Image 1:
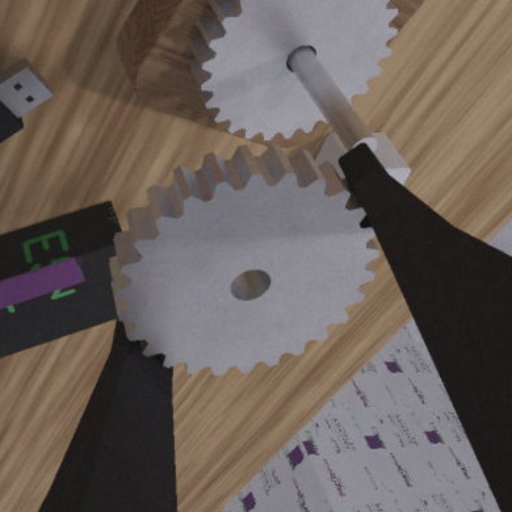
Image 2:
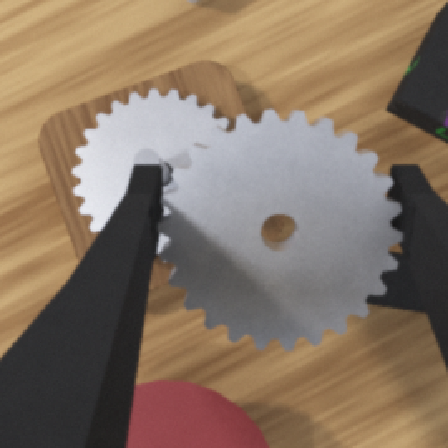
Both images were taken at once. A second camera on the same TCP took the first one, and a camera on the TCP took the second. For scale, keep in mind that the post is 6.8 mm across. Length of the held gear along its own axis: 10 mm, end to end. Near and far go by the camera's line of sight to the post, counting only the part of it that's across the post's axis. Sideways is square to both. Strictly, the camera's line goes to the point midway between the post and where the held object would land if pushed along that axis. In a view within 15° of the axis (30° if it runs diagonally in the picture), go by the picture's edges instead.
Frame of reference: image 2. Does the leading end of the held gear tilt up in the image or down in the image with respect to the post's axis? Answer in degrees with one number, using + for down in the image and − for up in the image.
-12
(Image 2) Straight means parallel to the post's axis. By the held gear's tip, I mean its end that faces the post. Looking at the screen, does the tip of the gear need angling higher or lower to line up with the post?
Lower
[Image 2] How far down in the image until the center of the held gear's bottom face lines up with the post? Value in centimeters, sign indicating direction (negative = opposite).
-1.68
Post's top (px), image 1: (363,148)
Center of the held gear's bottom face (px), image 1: (238,253)
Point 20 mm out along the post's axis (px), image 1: (407,210)
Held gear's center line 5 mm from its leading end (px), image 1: (244,269)
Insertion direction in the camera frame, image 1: [-0.32, -0.73, 0.61]
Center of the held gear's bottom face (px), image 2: (276,224)
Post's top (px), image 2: (146,161)
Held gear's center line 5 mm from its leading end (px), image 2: (278,228)
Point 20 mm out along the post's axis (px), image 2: (136,151)
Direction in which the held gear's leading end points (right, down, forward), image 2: [0.01, -0.10, 0.99]
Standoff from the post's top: 1.60 cm
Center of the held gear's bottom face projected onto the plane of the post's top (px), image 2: (272,226)
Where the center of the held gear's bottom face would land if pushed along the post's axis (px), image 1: (212,200)
